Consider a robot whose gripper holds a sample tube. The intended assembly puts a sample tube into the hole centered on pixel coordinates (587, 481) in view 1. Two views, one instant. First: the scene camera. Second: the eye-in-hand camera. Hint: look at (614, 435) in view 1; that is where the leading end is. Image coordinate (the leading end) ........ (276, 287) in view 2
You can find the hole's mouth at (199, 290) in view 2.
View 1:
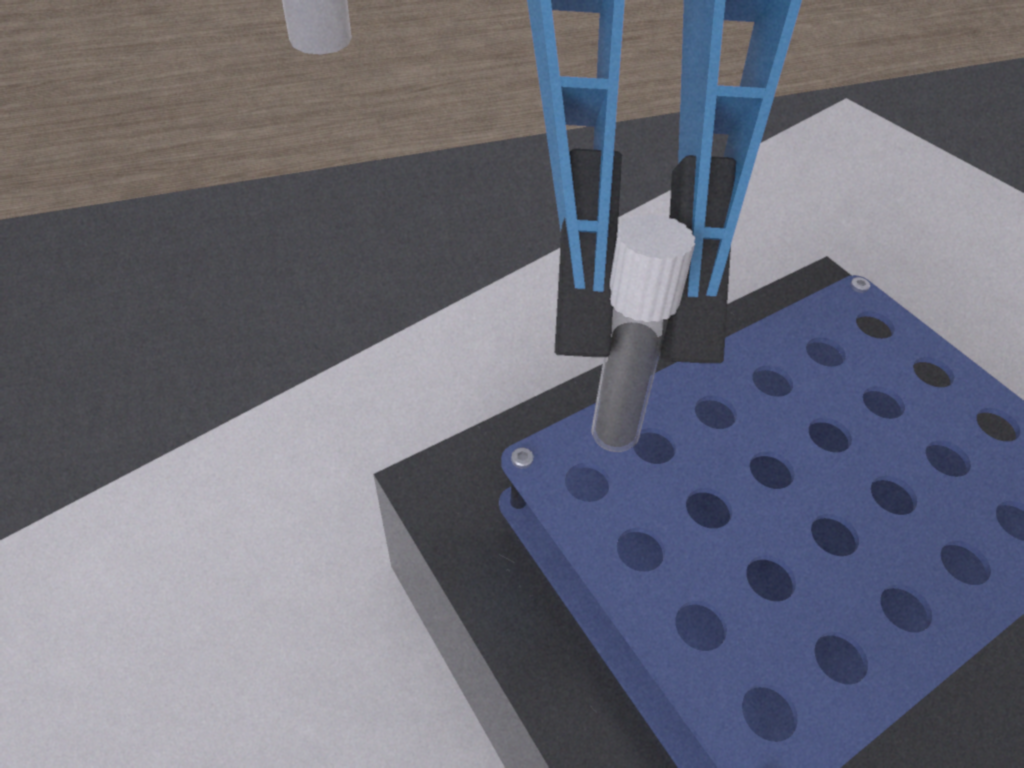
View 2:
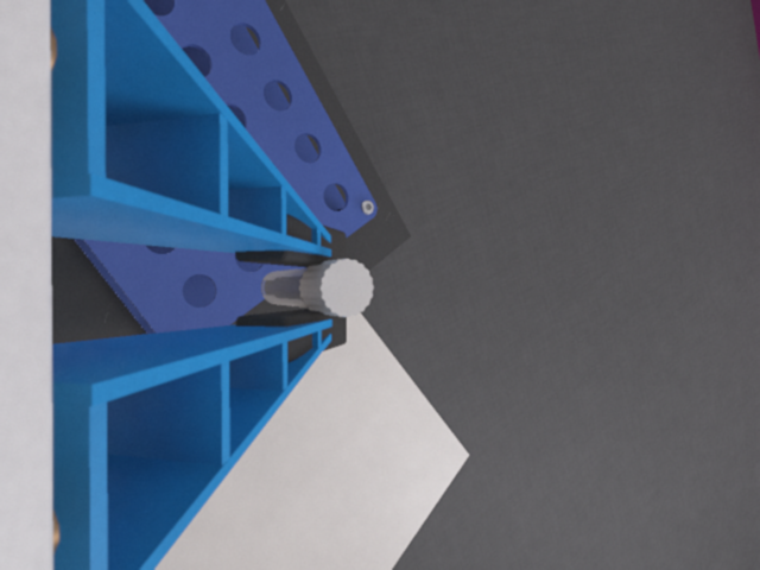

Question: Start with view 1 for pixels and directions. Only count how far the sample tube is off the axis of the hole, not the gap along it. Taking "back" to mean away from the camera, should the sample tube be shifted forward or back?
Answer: back

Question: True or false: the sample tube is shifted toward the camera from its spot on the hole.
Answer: True

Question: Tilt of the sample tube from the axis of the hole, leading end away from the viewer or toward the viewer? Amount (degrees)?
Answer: Toward, 5 degrees

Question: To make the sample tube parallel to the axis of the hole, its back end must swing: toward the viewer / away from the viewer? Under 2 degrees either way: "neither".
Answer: Toward
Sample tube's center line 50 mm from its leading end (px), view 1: (654, 244)
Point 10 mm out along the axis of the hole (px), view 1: (592, 461)
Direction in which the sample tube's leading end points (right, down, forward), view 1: [-0.04, 0.70, 0.71]
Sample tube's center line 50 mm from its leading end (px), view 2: (344, 287)
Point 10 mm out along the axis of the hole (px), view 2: (207, 290)
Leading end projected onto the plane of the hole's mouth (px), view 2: (234, 288)
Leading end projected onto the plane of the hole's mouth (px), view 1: (592, 523)

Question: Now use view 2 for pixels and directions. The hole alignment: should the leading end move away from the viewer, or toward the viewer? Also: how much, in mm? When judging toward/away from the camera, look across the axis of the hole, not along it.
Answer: Toward, 13 mm
